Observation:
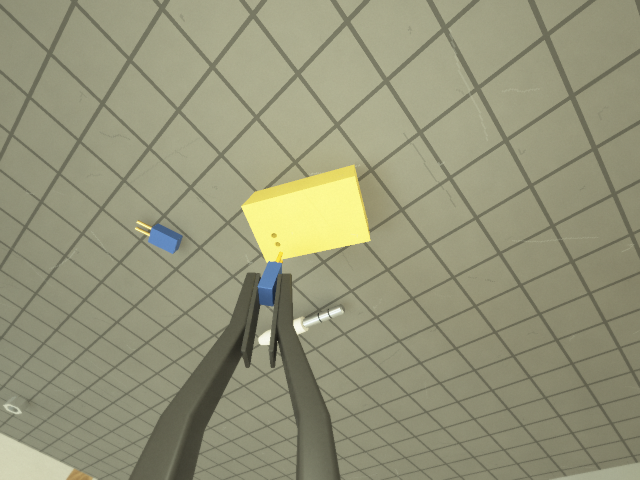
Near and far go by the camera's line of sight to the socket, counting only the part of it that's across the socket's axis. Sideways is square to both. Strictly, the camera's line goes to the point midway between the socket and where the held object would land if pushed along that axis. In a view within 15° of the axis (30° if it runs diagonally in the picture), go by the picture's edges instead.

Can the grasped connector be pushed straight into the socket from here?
Not yet. Tilt the grasped connector's rear end 8° to the near side, pivoting on its tip. Turn it 22° counterclockwise, as seen from its rear end. Move the grasped connector 6 mm left and 4 mm to the near side. Then guide it straight in.

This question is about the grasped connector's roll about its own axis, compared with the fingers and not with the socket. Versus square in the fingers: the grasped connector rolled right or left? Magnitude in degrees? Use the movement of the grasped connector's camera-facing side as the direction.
0°

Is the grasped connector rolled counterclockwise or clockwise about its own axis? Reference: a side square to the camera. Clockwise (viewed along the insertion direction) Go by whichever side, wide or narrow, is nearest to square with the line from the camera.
Counterclockwise
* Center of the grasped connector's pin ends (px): [281, 257]
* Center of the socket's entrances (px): [275, 240]
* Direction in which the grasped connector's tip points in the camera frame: [0.14, -0.59, 0.80]
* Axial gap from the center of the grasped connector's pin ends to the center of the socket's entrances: 6 mm
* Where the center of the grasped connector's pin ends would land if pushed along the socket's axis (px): [283, 250]
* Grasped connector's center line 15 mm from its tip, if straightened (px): [273, 275]
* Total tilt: 8°
